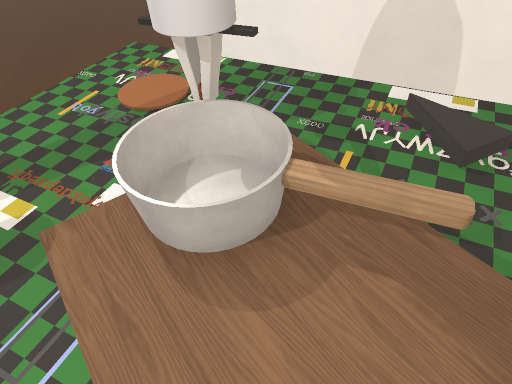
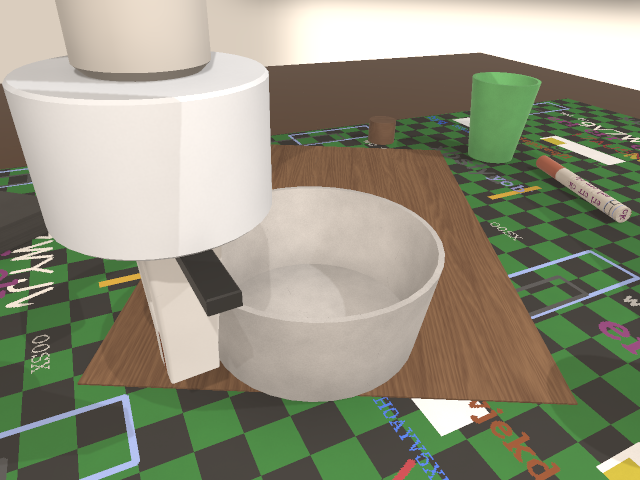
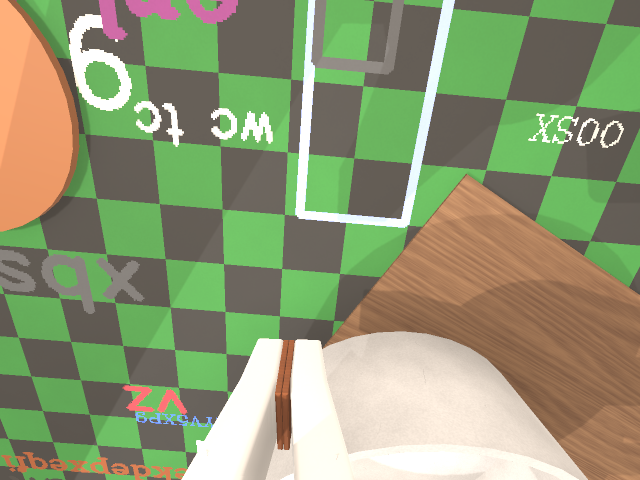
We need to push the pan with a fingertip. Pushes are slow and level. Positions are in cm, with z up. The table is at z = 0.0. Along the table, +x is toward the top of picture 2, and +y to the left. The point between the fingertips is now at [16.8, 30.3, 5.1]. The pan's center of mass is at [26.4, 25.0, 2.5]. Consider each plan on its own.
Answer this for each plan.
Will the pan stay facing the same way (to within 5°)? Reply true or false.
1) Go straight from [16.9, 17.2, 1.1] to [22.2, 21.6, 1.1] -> true
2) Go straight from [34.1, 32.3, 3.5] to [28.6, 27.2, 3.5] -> true
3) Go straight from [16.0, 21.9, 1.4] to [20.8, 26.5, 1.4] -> false
